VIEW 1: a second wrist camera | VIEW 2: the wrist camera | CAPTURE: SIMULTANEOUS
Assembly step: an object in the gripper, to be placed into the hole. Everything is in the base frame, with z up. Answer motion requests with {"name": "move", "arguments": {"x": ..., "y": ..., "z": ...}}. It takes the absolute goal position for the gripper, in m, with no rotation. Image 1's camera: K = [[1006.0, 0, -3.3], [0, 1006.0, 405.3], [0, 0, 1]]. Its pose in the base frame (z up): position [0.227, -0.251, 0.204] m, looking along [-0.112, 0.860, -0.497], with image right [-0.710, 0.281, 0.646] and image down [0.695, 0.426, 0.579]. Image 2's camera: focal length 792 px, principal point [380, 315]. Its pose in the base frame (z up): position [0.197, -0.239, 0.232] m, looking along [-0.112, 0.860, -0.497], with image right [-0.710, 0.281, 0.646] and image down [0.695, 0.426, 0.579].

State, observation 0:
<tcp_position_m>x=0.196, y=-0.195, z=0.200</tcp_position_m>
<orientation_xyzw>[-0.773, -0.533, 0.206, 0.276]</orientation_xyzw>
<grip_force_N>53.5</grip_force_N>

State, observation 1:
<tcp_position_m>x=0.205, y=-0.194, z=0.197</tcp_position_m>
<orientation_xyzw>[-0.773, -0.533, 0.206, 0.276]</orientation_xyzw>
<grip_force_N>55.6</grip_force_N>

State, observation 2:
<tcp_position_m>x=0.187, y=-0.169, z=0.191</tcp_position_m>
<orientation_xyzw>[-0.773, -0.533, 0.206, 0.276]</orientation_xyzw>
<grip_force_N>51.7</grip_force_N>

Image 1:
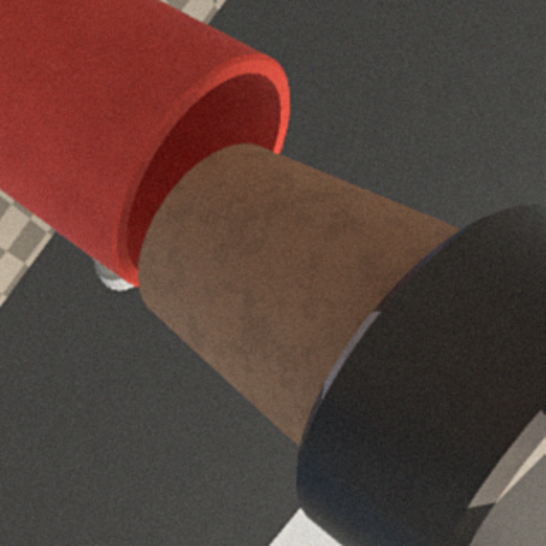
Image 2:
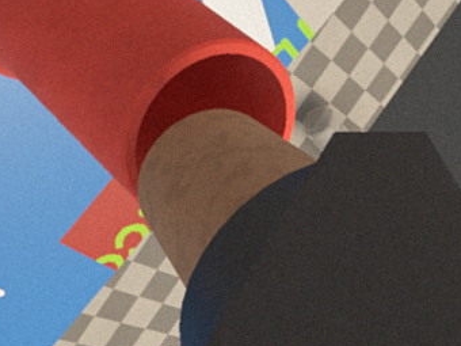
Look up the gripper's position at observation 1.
x=0.205, y=-0.194, z=0.197
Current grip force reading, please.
51.7 N
